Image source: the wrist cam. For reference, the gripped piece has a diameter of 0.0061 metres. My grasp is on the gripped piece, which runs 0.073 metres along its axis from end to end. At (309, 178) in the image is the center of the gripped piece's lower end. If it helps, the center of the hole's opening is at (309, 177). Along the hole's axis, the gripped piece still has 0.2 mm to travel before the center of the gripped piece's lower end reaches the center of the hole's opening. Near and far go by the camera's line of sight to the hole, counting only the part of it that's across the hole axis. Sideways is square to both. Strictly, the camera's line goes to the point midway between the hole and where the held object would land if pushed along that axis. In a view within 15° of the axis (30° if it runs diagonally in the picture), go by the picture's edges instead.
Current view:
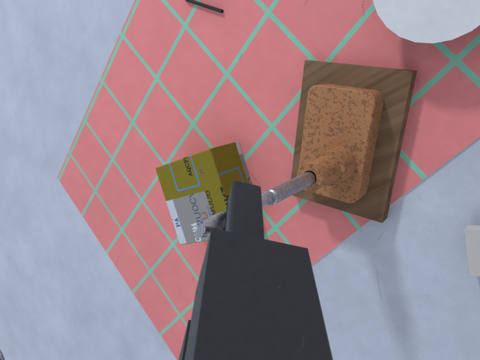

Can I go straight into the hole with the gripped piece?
Yes. It's lined up and straight, so slide it straight in.
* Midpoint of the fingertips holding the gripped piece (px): (239, 211)
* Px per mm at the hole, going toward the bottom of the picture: 2.2
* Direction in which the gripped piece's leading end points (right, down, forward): [0.59, -0.23, 0.77]
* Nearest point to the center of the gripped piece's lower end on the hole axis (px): (309, 177)
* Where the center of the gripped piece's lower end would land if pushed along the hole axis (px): (309, 178)
